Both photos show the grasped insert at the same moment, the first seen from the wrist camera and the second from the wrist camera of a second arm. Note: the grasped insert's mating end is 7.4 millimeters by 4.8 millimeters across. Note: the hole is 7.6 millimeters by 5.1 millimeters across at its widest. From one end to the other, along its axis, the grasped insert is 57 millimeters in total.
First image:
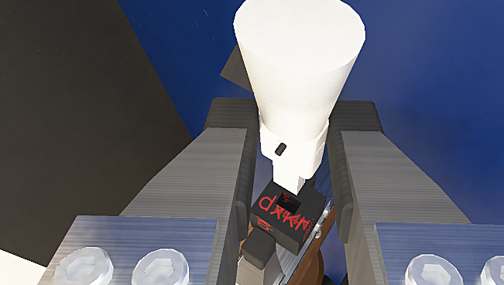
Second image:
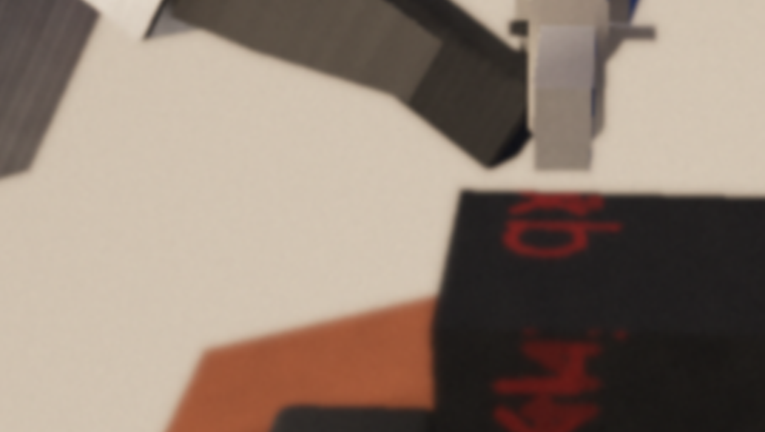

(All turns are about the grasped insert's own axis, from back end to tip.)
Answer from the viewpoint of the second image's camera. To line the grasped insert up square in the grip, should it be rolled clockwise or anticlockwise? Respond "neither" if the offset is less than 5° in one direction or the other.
Clockwise
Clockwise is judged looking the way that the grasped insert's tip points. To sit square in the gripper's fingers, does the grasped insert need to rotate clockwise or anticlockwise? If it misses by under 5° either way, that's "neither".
Anticlockwise
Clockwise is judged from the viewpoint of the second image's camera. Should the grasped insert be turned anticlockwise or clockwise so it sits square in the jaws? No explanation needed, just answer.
Clockwise
